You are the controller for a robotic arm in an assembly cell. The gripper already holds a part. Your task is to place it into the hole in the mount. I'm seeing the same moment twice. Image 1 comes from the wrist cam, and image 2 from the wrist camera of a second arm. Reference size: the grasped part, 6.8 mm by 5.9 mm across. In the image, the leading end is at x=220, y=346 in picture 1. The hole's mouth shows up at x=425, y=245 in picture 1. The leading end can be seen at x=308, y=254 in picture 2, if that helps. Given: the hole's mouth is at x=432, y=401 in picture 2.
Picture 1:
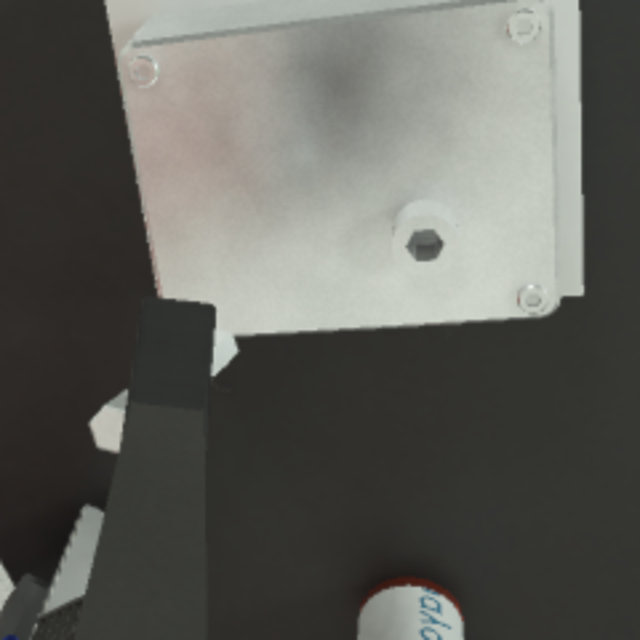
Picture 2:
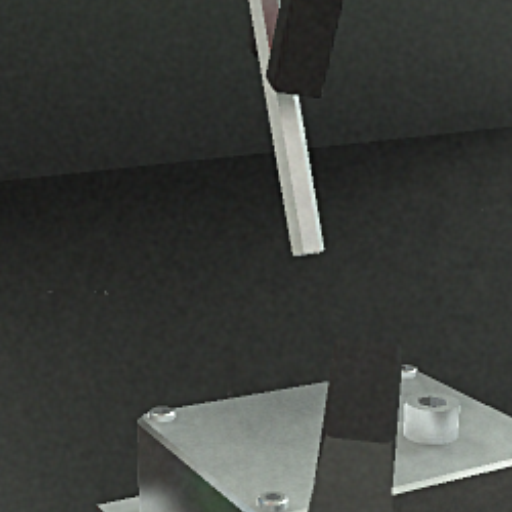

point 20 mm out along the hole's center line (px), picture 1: x=425, y=287
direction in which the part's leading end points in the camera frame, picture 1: [0.28, -0.19, 0.94]
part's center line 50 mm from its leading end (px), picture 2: x=267, y=8
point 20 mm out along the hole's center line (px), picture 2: x=437, y=319
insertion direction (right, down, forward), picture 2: [-0.04, 0.95, 0.31]
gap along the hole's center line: 38.4 mm
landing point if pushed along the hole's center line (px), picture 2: x=304, y=427
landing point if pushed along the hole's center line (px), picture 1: x=248, y=259
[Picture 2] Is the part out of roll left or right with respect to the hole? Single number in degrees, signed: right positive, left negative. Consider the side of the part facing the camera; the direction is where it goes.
-16
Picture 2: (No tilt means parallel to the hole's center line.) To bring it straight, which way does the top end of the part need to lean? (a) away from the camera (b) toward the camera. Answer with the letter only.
b
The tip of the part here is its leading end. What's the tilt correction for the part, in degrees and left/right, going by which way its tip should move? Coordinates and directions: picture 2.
12° left
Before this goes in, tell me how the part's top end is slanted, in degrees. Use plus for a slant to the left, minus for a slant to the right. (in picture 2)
+12°
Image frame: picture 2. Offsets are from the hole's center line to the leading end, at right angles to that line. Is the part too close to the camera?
Yes.
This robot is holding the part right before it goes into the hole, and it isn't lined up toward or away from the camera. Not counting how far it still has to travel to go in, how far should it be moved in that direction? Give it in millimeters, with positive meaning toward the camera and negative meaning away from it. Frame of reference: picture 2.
-19.8 mm
